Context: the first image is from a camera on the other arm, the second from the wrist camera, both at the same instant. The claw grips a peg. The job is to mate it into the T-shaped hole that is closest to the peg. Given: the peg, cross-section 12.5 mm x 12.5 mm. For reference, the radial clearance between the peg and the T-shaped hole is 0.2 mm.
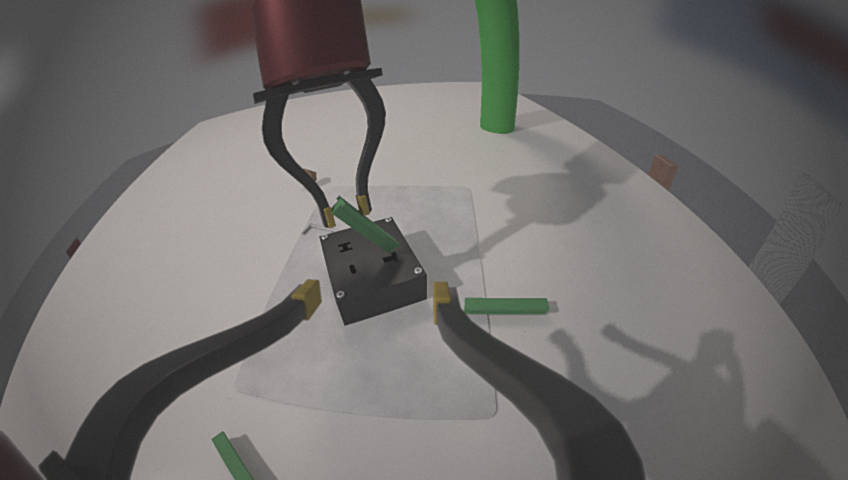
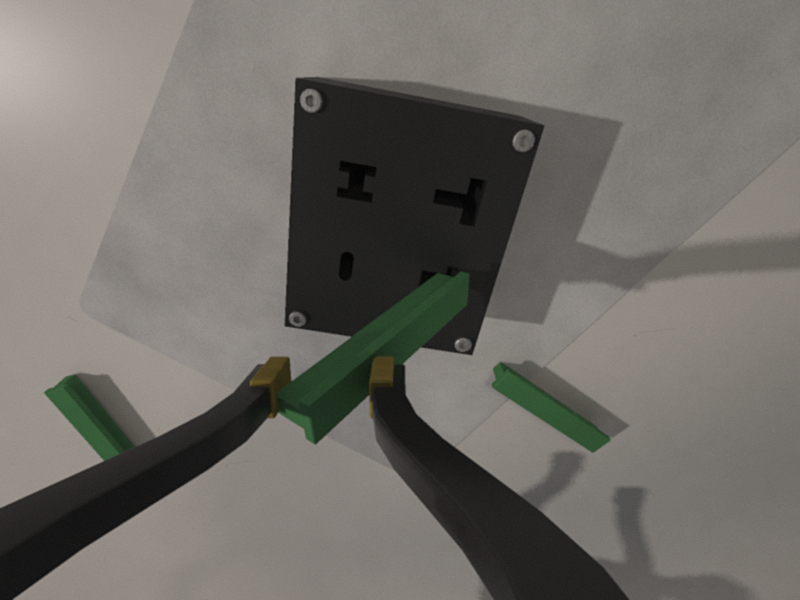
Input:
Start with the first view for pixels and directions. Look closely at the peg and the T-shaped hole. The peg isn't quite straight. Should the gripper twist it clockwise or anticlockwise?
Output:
clockwise
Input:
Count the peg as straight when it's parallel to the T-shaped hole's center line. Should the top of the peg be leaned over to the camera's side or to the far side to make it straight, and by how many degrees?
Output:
To the far side, 18 degrees.
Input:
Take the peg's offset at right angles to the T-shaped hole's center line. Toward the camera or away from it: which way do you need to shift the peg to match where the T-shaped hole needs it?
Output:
Toward
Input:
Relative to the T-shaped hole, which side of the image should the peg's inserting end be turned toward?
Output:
Left
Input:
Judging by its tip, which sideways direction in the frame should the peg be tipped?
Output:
Left
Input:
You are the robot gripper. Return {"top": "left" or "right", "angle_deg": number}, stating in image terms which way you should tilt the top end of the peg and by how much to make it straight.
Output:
{"top": "right", "angle_deg": 30}
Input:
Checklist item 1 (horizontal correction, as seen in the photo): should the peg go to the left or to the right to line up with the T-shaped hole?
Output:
Left
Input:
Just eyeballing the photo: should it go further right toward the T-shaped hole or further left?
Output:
It should go further left.
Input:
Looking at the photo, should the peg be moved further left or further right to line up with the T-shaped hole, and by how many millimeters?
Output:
Further left, 3.2 mm
